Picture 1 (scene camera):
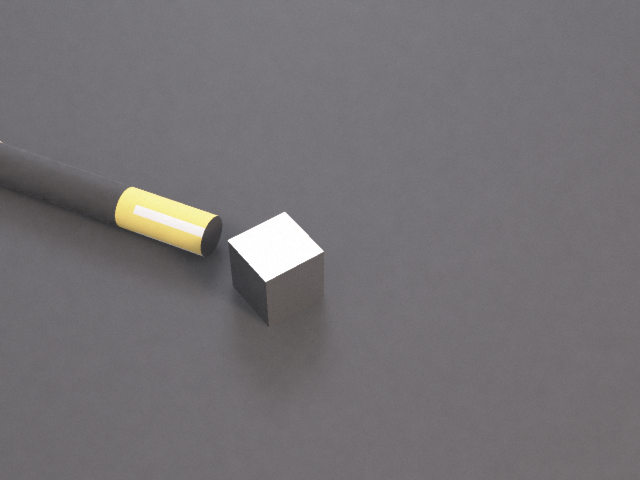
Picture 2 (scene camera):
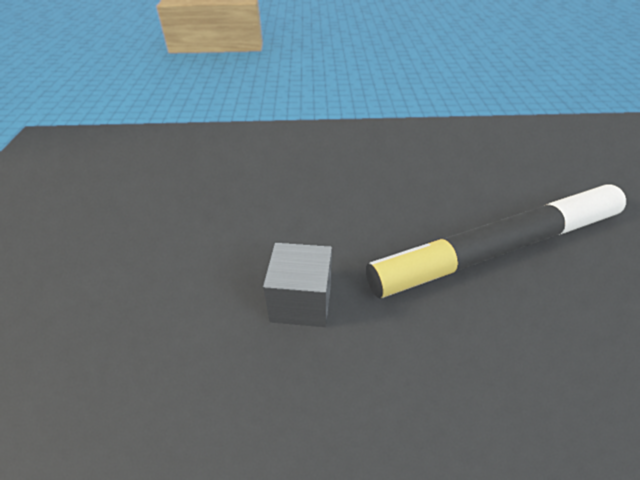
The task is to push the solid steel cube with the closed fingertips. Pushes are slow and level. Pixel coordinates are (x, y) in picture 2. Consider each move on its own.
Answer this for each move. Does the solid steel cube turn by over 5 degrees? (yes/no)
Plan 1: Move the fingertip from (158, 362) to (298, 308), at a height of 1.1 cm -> yes
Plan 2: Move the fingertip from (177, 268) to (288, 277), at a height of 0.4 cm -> yes
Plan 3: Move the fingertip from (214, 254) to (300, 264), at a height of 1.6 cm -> yes
